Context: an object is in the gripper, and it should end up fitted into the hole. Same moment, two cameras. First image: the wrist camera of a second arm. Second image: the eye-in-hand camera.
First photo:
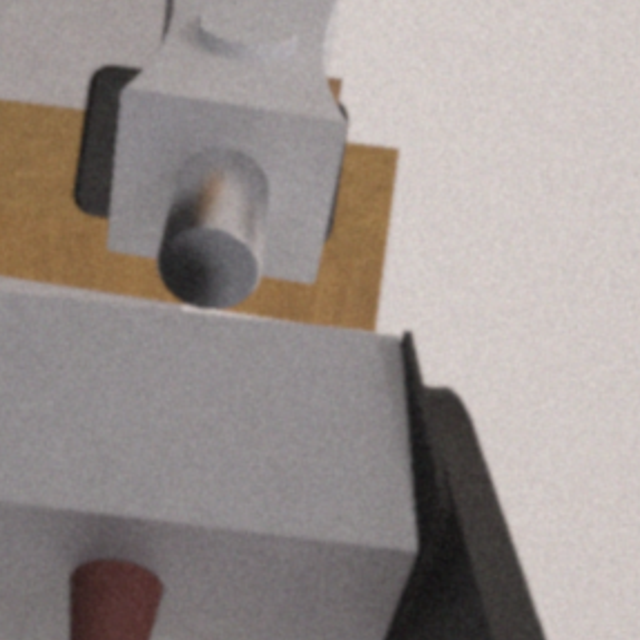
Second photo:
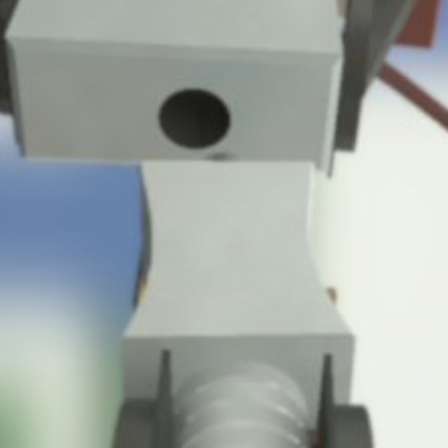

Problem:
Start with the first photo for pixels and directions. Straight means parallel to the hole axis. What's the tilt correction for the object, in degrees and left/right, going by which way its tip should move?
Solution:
3° right

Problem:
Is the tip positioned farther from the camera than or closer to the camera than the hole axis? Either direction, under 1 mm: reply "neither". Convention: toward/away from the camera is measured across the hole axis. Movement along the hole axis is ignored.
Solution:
Closer

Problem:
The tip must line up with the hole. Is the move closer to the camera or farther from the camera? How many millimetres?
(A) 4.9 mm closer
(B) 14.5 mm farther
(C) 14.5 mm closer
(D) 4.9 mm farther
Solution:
D
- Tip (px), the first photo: (207, 269)
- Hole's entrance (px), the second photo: (194, 119)
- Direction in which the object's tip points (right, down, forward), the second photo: [-0.09, -0.48, 0.87]
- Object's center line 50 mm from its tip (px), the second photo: (238, 427)
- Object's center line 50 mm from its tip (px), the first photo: (248, 31)
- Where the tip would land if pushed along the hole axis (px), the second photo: (224, 150)
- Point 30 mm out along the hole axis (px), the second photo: (181, 266)
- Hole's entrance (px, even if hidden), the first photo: (146, 367)
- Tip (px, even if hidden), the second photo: (223, 181)

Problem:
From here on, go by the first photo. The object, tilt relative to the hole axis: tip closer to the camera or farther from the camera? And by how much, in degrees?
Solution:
Closer, 10°
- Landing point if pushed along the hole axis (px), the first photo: (202, 334)
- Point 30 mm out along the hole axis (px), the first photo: (177, 135)
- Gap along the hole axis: 7.0 mm

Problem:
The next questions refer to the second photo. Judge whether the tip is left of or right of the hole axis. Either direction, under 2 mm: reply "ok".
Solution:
Right

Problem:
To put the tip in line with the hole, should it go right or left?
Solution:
Left

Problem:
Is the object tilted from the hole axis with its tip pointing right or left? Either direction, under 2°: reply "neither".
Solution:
Left

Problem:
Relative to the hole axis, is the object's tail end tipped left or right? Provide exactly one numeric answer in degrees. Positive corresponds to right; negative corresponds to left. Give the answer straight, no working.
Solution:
2

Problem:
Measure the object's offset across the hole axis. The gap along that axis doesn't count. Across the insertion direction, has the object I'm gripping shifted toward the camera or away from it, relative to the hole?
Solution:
It has shifted away from the camera.

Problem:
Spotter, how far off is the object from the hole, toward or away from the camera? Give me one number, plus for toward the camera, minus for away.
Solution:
-4.8 mm
